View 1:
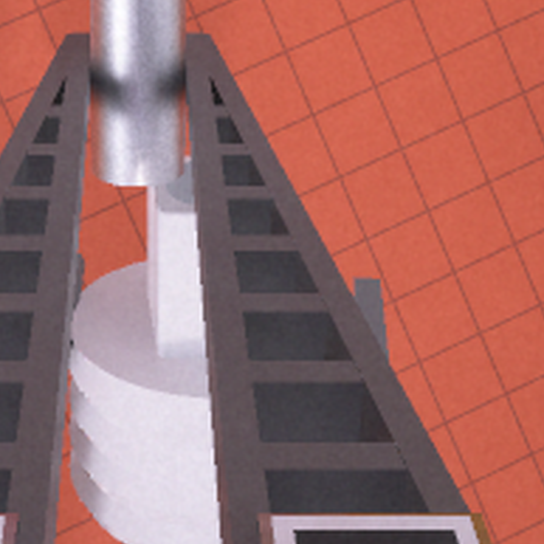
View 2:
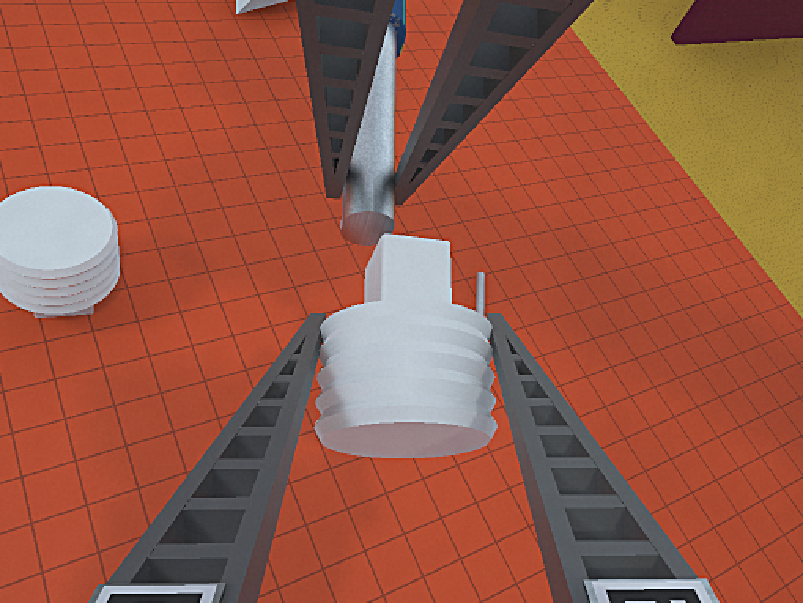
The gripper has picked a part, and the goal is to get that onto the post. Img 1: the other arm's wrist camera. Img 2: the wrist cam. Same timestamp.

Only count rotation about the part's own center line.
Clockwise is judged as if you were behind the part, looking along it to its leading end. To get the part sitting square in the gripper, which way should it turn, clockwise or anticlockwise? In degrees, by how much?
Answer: 15 degrees anticlockwise
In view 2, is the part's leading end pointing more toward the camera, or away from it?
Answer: Away
